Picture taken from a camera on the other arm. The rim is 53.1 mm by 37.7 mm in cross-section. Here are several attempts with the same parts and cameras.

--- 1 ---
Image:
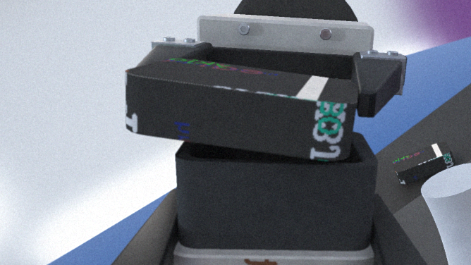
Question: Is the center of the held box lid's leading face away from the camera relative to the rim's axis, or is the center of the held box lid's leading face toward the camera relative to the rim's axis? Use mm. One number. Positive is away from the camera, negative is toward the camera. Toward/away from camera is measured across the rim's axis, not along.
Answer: -2.1
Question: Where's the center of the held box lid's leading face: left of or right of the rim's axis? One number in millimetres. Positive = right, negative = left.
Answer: -8.3
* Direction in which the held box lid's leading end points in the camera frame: [-0.12, 0.93, 0.34]
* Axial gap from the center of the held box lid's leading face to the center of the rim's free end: 4.6 mm

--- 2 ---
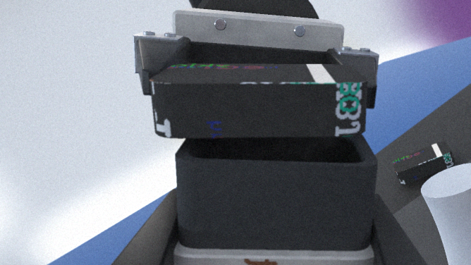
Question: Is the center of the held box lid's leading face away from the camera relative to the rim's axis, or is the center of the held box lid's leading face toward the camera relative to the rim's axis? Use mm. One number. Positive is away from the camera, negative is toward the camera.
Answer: 7.8
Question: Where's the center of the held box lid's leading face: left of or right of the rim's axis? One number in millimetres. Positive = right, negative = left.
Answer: -4.6
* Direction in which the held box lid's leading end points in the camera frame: [-0.01, 0.94, 0.35]
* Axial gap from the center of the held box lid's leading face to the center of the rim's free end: 4.8 mm

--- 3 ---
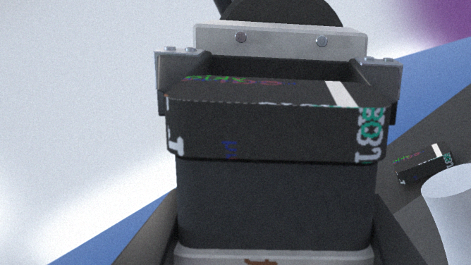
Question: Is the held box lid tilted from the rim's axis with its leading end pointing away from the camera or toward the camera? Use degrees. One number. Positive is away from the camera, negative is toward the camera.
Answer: 0
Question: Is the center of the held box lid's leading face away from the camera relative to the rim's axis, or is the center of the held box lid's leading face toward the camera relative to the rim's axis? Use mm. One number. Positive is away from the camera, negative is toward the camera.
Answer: 0.0
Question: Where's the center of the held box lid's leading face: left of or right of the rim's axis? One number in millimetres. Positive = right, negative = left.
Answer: 0.0
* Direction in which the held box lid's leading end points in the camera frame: [-0.06, 0.94, 0.35]
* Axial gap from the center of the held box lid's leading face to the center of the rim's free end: 1.4 mm

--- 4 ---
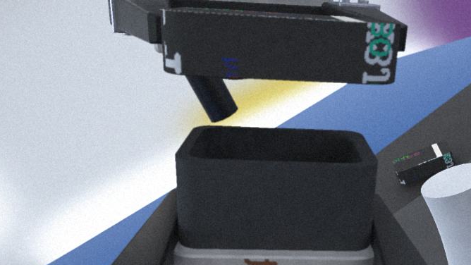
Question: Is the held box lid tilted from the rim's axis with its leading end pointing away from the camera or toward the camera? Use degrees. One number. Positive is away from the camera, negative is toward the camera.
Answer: 0
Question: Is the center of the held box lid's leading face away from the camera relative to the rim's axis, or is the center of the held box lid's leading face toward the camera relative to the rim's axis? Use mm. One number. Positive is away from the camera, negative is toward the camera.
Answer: -0.1
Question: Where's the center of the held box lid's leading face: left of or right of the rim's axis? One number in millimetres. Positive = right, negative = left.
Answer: 0.2
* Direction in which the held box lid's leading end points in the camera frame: [-0.06, 0.94, 0.35]
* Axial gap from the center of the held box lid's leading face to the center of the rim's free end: 21.0 mm

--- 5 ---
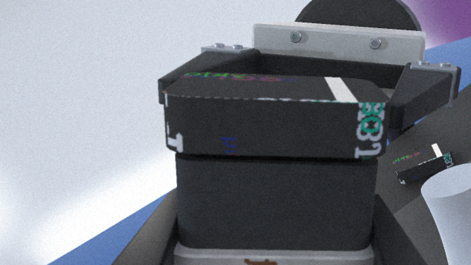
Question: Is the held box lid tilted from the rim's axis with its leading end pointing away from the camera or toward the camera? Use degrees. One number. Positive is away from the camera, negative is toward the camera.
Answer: 0
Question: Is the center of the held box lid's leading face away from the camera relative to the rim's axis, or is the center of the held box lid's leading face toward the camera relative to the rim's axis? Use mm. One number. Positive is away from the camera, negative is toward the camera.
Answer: -0.2
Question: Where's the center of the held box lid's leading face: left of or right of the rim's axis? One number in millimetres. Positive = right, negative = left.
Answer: -0.1
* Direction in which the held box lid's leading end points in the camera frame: [-0.05, 0.94, 0.35]
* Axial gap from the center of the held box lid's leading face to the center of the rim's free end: 2.5 mm
